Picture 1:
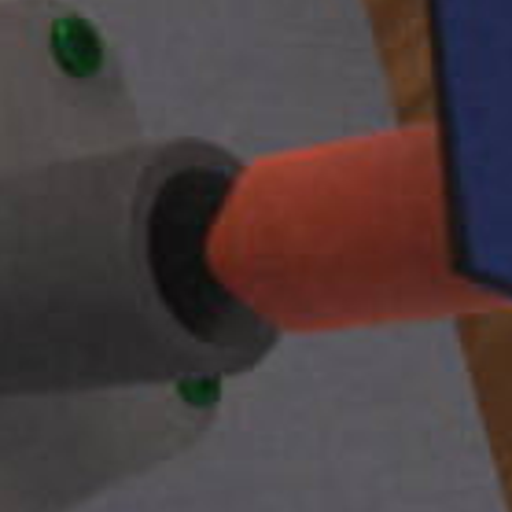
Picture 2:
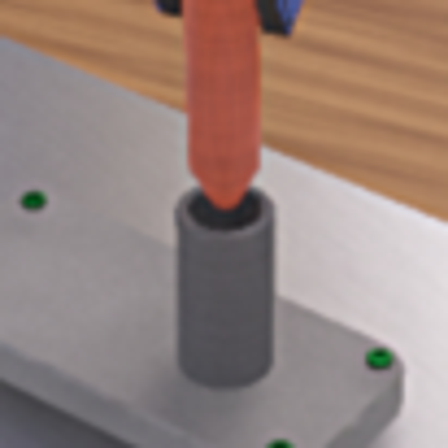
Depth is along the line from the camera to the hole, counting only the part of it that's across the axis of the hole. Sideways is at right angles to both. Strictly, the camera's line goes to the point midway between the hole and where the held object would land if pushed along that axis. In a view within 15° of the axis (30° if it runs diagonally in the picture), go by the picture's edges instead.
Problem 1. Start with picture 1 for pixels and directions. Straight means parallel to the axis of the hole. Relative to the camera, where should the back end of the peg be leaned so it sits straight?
Away from the camera
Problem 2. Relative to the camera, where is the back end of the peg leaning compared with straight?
Toward the camera
